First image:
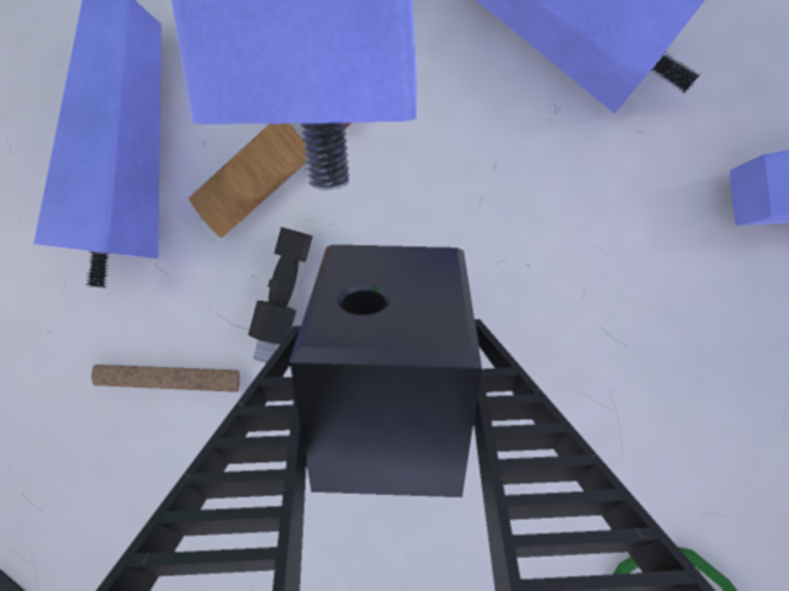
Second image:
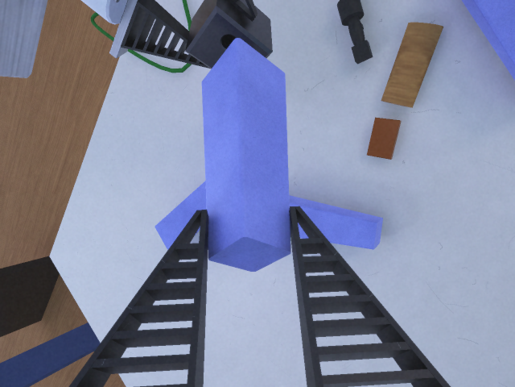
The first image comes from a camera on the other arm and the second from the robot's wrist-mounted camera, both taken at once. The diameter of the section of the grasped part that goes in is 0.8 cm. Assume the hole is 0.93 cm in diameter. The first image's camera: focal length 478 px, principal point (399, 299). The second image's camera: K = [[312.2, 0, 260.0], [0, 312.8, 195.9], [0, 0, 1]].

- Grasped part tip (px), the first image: (329, 183)
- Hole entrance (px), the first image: (363, 299)
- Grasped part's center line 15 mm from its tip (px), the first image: (320, 98)
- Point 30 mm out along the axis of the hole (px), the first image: (358, 155)
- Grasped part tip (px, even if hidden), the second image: (242, 63)
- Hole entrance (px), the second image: (229, 43)
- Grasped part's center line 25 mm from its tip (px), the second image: (243, 90)
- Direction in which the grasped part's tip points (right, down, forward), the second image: [-0.05, -0.82, 0.58]
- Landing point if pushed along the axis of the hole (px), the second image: (243, 41)
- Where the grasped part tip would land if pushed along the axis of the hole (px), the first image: (337, 282)

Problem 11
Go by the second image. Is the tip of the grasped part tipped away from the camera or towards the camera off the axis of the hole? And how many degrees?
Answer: 1 degree away

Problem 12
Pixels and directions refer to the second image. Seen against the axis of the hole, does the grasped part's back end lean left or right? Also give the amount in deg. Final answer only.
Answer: 2 degrees right

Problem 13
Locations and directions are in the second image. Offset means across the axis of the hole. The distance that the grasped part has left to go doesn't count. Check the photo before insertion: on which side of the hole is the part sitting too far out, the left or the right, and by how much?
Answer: The right, 8.5 mm

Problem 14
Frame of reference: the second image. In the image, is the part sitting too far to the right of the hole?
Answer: Yes

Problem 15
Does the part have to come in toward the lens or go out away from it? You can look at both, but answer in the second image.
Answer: out

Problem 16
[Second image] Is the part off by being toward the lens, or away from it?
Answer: Toward the lens, 2.0 mm.

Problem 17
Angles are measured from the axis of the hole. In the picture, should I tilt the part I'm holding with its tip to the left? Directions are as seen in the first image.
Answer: Yes

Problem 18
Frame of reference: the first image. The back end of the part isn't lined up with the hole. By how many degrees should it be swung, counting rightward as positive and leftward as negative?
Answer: +2°
